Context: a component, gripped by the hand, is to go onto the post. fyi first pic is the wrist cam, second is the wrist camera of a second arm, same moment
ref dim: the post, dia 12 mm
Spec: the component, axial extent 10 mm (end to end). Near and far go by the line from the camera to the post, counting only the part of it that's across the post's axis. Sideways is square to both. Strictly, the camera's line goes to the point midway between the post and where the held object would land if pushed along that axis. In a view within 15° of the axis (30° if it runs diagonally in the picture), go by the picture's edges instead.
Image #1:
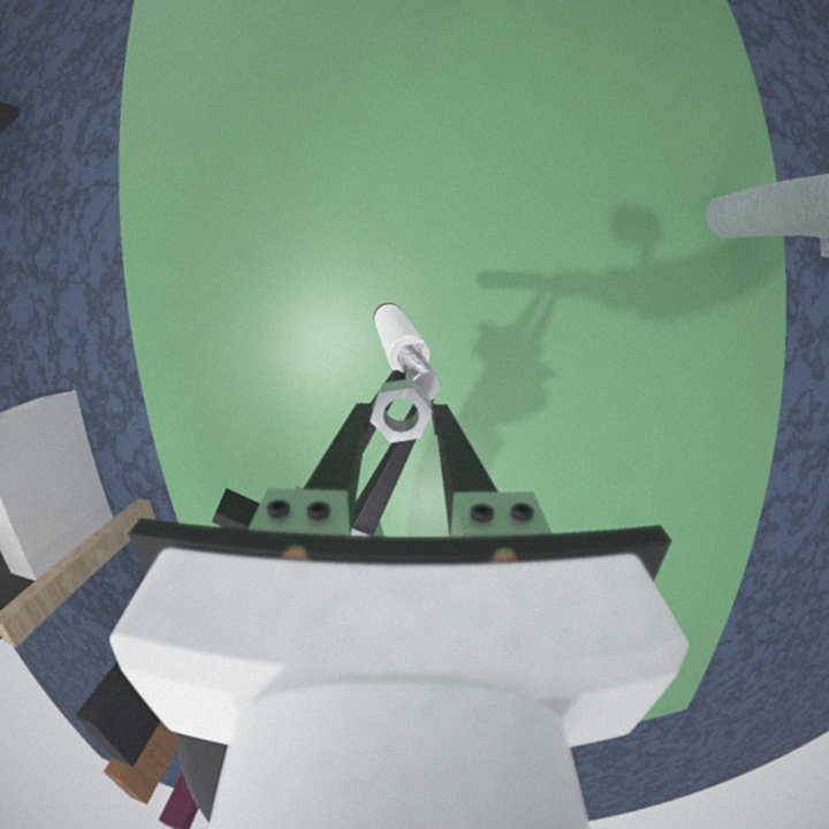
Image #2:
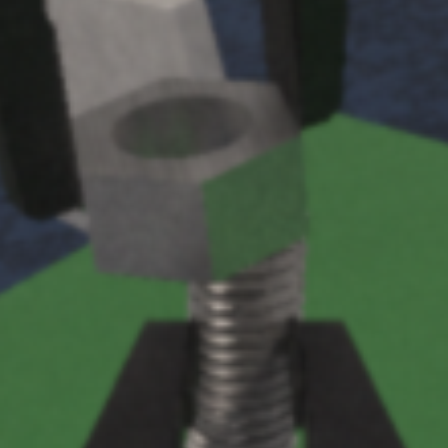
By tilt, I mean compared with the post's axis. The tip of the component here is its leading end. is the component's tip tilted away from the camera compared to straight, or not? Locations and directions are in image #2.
yes
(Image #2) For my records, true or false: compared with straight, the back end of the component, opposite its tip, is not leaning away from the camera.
True
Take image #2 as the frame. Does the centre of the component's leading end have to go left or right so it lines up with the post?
right
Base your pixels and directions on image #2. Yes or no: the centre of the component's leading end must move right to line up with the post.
yes
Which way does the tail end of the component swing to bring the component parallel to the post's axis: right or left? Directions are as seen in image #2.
right
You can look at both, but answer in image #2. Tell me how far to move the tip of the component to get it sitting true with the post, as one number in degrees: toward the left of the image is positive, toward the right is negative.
6.7°
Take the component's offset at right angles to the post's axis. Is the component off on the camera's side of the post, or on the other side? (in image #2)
the camera's side
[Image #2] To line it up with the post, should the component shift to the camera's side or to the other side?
the other side
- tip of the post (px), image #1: (425, 387)
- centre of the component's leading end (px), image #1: (401, 404)
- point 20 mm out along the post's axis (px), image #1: (436, 408)
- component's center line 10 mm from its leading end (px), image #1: (401, 415)
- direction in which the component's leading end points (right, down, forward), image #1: [-0.02, -0.40, 0.92]
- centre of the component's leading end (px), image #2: (194, 225)
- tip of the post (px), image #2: (248, 196)
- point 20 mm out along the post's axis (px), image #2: (254, 1)
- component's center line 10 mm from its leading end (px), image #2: (181, 127)
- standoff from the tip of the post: 1.6 mm
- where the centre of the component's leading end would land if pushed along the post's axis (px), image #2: (194, 241)
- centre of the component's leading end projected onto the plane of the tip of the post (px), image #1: (400, 403)
